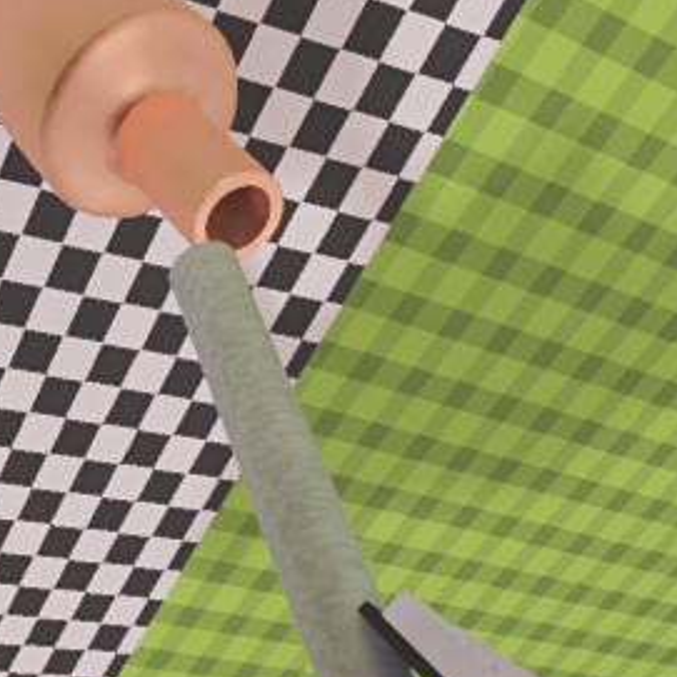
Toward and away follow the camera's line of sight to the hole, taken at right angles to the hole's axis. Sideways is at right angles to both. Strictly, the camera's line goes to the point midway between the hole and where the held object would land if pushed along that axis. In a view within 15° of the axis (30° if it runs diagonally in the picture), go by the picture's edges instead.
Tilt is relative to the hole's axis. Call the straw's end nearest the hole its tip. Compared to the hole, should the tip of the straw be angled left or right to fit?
Left.
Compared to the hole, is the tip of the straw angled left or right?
Right.
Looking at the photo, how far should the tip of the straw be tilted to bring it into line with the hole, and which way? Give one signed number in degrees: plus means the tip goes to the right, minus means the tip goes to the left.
-13°
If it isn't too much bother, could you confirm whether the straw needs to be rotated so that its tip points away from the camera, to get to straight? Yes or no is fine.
Yes
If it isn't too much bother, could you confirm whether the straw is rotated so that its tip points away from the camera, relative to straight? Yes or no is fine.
No
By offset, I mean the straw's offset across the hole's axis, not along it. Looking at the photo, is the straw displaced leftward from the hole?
Yes
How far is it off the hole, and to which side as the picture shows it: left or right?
8.4 mm to the left
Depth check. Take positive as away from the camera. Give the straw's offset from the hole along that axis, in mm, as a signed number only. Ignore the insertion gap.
-9.0
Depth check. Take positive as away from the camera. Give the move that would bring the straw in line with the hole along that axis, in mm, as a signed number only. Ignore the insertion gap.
+9.0
